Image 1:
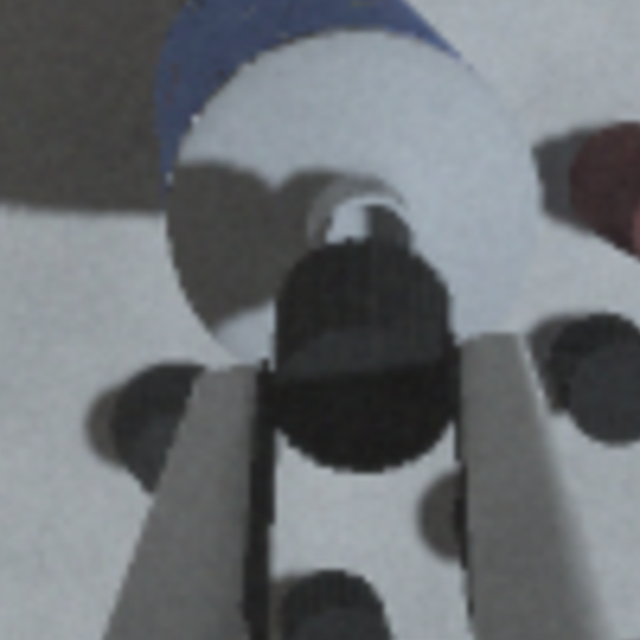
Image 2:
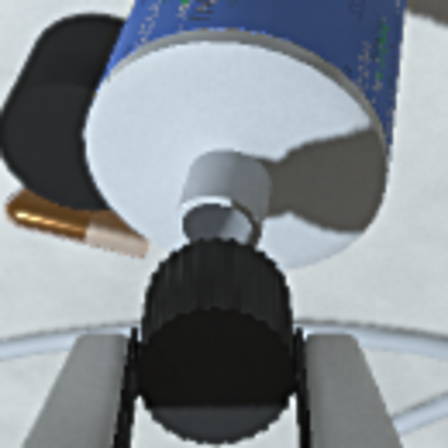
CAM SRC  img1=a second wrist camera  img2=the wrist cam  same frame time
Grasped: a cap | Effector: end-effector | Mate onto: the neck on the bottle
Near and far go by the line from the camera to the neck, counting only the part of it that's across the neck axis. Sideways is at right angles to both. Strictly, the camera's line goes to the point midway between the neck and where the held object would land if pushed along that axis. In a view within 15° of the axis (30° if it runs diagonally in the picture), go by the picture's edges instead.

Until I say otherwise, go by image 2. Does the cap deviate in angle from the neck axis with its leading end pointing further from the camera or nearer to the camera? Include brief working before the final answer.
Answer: If it were straight, the cap would be seen about 50° from end-on
It's seen about 32° from end-on
Its back end leans 50 - 32 = 18° nearer to the camera, so its leading end points further from the camera
Answer: further
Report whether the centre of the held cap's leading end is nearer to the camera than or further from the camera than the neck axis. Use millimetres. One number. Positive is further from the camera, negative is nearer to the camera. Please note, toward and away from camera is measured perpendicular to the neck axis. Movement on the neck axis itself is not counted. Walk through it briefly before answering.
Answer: Image 2: leading end at (218, 302), neck at (217, 229)
Image 1: leading end at (363, 309), neck at (369, 246)
Let g be the gap along the axis, d the offset away from image 2's camera, and s the offset to the right in image 2
s ≈ 2.3 mm
In image 2 it looks 8.4 mm out along the axis: 0.73 g + 0.68 d - 0.01 s = 8.4
In image 1 it looks 5.5 mm out along the axis: 0.28 g - 0.86 d - 0.42 s = 5.5
Solving: g = 14.2 mm, d = -2.9 mm
Answer: -2.9
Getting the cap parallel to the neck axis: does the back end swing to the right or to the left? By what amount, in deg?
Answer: left, 6°
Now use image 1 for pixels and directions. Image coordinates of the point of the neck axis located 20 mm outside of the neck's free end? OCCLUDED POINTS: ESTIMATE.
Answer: (394, 299)
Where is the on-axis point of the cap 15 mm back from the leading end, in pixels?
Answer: (363, 401)
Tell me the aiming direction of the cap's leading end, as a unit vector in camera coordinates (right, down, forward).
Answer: [0.00, -0.56, 0.83]
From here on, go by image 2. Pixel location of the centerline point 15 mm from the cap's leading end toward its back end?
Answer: (215, 376)
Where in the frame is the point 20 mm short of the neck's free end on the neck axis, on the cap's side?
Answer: (186, 350)
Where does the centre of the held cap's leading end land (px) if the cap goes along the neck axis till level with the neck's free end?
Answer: (237, 219)
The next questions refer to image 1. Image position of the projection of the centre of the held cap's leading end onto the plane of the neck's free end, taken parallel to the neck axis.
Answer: (347, 272)
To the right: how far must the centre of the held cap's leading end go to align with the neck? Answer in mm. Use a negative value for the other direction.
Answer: 3.2
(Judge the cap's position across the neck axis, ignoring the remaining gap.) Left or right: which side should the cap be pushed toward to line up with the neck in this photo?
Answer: right
